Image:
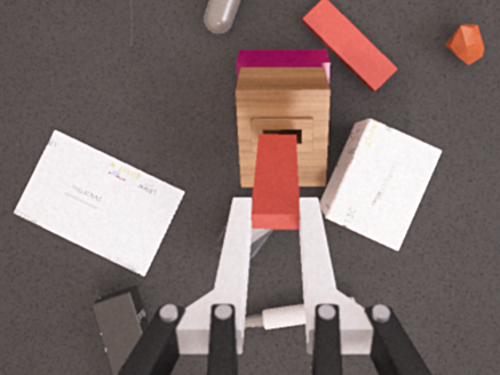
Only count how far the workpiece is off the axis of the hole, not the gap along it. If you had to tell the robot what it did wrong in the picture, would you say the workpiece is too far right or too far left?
I'd say it's too far left.
